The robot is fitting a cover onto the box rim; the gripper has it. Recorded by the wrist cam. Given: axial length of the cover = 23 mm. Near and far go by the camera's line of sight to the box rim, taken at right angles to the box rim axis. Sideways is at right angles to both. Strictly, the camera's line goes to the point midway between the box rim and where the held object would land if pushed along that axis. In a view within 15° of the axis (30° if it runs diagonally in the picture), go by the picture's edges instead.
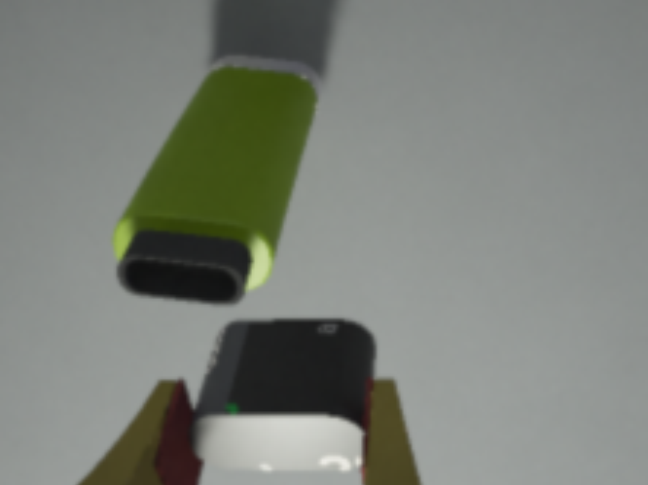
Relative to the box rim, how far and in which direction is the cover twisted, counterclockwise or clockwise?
It's twisted 11° counterclockwise.
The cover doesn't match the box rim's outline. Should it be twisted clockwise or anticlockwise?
clockwise
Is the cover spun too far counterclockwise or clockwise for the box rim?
Counterclockwise
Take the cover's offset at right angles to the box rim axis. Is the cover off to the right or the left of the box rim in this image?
The right
